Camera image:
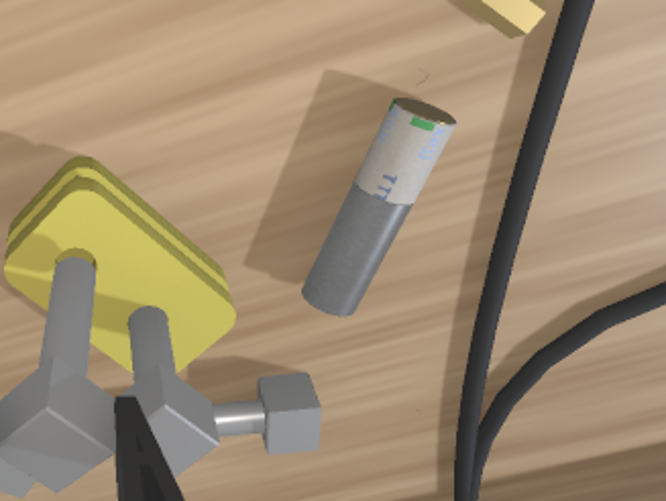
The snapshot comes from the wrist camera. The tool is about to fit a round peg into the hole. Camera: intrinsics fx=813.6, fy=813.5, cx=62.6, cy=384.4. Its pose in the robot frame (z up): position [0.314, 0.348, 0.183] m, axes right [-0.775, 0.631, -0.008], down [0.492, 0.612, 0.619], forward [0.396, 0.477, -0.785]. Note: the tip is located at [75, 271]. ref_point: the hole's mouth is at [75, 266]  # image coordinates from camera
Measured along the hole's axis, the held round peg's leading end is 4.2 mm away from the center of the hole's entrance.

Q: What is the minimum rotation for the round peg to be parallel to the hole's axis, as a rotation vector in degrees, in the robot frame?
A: [0, -6, 0]

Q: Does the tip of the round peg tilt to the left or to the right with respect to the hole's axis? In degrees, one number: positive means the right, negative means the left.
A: +4

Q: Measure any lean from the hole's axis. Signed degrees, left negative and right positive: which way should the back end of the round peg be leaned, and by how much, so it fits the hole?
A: +4°

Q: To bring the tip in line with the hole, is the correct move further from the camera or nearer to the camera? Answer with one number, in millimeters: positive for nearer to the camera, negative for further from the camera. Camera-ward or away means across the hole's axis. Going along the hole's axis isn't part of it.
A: -1.2

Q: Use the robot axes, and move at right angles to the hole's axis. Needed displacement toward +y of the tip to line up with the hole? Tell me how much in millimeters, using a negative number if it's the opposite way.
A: +1.0

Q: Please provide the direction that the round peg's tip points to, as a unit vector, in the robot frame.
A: [-0.10, 0.00, -0.99]

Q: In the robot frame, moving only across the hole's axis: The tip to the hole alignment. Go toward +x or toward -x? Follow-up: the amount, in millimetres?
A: +x, 0.7 mm

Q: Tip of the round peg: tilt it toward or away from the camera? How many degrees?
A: Away, 4°

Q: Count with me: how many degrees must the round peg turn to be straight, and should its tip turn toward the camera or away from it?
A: 4 degrees, away from the camera.

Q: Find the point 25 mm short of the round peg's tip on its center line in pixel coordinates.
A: [66, 341]

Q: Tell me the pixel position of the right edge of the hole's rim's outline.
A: [97, 266]

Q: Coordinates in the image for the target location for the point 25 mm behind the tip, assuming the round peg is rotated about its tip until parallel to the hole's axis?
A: [75, 334]

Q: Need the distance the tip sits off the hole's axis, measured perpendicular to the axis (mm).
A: 1.2 mm
